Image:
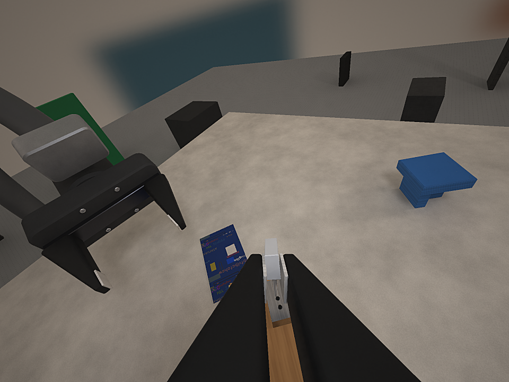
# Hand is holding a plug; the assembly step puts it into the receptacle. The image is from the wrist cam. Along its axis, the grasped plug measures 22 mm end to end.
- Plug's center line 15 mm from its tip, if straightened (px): (273, 272)

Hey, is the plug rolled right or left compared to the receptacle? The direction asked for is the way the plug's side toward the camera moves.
Left

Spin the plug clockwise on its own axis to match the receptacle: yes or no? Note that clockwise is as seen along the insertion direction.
No
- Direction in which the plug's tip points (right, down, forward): [0.12, 0.97, 0.22]
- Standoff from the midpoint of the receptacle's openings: 31.2 mm

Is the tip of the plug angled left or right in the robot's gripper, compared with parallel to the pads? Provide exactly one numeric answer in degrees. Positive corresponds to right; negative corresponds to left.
7
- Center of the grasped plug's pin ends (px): (275, 287)

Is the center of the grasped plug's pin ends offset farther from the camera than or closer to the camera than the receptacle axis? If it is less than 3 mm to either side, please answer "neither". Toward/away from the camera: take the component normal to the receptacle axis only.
Closer
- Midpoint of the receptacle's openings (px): (277, 298)

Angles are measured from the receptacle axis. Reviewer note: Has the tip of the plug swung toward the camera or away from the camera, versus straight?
The tip has swung 29° toward the camera.
